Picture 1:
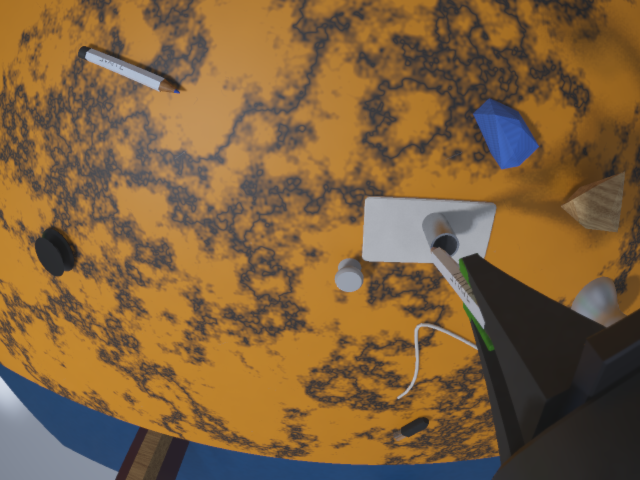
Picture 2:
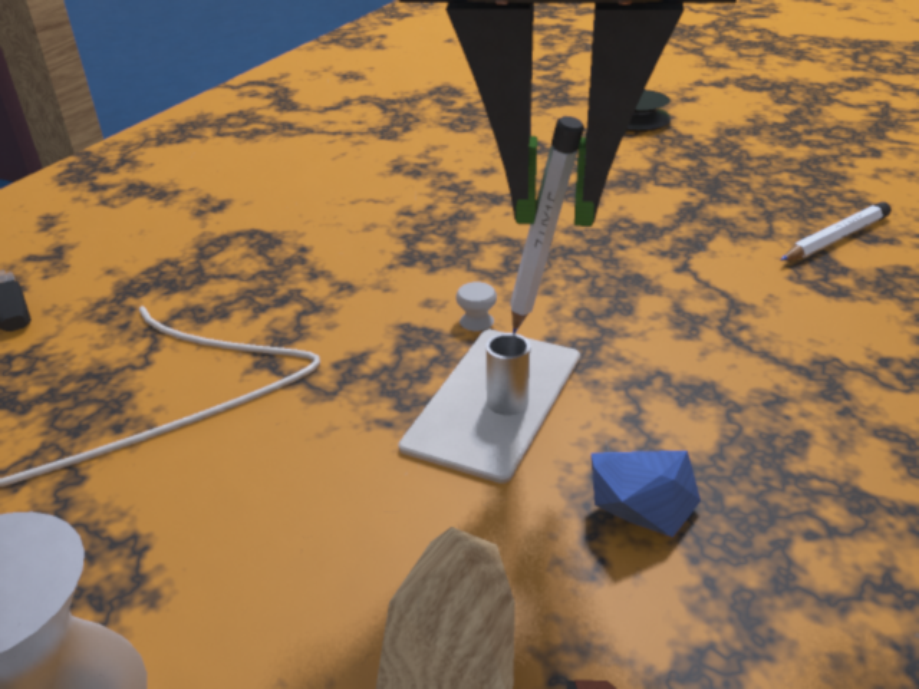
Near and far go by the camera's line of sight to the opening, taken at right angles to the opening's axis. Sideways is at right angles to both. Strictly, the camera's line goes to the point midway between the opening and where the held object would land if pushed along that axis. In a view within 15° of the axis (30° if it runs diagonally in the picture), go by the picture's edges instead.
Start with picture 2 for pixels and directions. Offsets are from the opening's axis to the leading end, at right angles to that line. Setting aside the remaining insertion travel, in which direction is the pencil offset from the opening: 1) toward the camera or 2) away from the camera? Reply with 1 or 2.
2
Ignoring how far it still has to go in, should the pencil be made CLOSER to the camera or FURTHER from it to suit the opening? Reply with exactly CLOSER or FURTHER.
CLOSER
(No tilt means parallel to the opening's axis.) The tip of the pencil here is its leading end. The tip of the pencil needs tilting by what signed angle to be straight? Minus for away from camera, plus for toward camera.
+8°
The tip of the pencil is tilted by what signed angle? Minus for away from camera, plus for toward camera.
-8°
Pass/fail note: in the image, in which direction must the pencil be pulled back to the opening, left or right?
Left
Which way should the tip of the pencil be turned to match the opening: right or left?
Right
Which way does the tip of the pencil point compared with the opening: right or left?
Left
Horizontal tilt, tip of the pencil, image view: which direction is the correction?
Right
